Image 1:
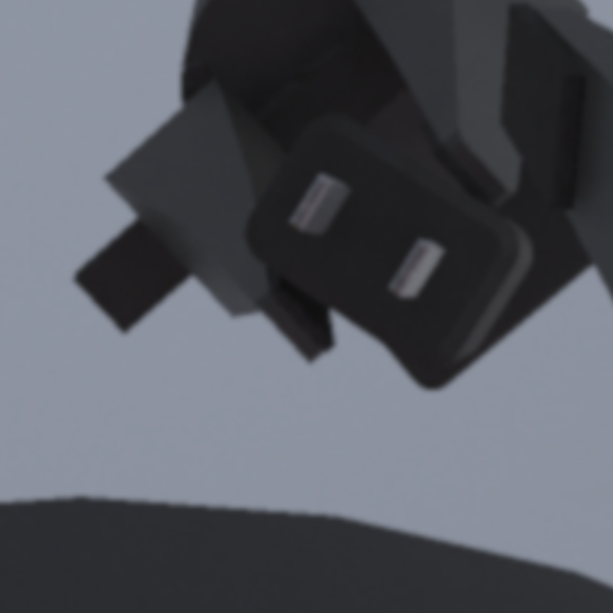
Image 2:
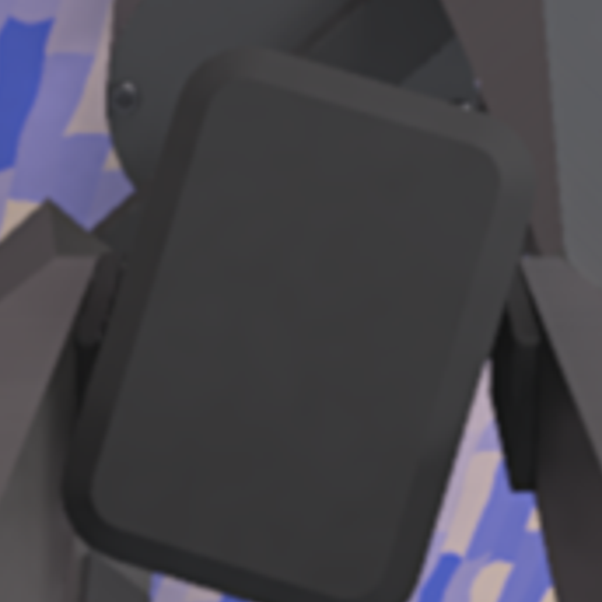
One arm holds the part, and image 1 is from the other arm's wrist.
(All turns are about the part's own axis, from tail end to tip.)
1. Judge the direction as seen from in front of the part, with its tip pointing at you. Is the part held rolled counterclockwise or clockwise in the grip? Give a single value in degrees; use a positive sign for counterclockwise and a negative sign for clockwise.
17

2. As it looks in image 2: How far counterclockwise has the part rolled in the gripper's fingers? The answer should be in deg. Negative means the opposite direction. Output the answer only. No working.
-17

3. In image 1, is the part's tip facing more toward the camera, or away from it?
toward

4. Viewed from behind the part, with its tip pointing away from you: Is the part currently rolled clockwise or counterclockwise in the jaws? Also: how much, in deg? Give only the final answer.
clockwise, 17 degrees
